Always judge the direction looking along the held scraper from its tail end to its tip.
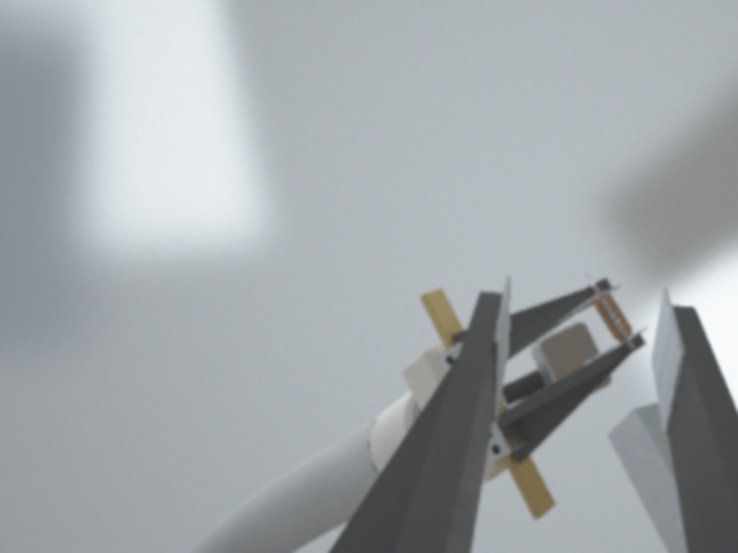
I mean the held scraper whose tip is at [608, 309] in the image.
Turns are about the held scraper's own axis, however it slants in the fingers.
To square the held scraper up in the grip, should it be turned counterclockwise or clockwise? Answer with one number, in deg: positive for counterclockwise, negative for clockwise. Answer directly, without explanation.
1

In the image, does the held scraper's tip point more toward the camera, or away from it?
toward
